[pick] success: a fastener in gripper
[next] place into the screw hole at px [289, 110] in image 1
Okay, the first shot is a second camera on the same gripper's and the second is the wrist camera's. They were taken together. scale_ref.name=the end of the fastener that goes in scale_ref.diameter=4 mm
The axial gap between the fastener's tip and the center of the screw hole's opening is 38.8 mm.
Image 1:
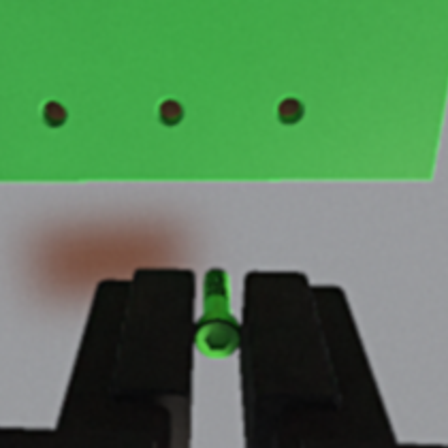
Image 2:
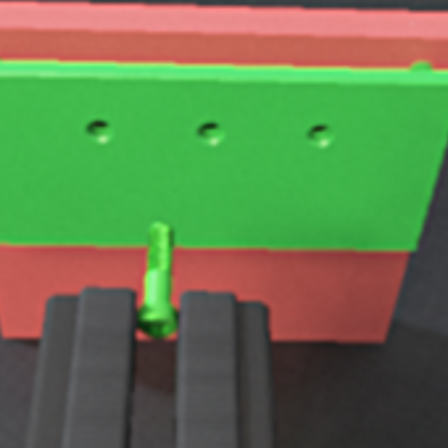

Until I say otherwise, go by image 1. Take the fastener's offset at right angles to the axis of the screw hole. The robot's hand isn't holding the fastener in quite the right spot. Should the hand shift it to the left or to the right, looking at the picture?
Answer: It should shift it to the right.
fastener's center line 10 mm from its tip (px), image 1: (216, 310)
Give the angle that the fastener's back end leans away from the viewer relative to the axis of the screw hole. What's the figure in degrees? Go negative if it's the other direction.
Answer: -3
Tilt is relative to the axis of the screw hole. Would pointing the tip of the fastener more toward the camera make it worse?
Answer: No
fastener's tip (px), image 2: (161, 231)
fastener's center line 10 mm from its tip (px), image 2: (159, 283)
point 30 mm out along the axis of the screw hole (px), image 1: (307, 171)
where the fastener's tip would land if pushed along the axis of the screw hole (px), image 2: (167, 79)
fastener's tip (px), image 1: (216, 278)
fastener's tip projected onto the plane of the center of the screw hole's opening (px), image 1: (215, 179)
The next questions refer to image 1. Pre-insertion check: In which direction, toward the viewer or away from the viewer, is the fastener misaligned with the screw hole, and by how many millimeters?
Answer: Away from the viewer, 11 mm
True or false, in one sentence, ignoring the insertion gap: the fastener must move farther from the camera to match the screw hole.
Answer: False, it must not move farther from the camera.
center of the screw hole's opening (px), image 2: (99, 131)
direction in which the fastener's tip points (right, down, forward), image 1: [0.07, -0.50, 0.86]
